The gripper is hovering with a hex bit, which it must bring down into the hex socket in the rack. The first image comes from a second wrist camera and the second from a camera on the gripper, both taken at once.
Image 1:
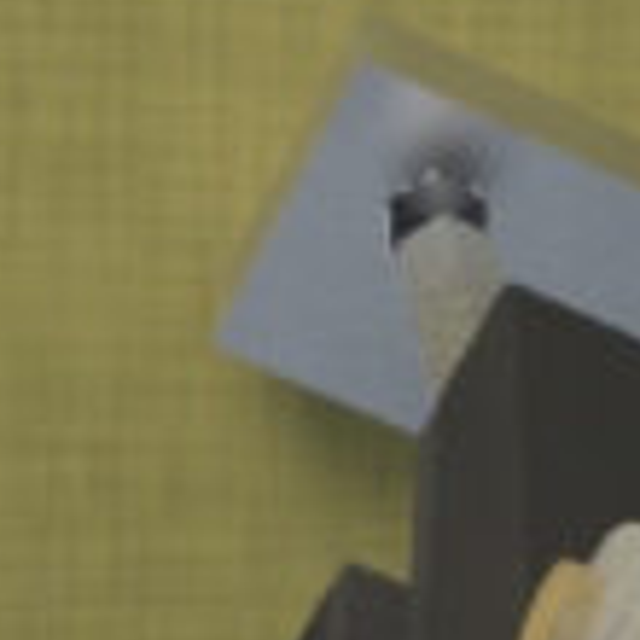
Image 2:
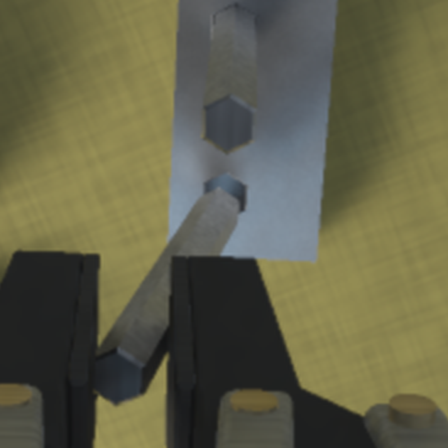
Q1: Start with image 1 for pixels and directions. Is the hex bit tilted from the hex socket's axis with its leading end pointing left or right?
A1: Left

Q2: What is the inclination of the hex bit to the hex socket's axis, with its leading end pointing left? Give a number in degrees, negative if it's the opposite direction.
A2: 5

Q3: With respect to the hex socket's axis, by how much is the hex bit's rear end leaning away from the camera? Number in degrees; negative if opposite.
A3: -7

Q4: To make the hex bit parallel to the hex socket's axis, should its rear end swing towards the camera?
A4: No

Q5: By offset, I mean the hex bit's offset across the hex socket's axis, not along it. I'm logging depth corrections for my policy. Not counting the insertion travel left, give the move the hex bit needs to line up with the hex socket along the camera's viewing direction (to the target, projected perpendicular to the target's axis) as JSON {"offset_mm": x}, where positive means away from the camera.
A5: {"offset_mm": 0.7}

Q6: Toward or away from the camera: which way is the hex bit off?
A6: Toward the camera
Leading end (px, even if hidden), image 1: (446, 262)
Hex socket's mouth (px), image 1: (437, 225)
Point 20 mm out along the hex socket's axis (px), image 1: (440, 343)
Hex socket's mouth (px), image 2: (225, 196)
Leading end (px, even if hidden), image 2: (219, 209)
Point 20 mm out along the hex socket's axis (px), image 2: (223, 233)
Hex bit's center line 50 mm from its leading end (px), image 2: (157, 310)
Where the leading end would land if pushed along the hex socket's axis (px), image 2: (219, 195)
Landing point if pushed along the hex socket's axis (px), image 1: (444, 217)
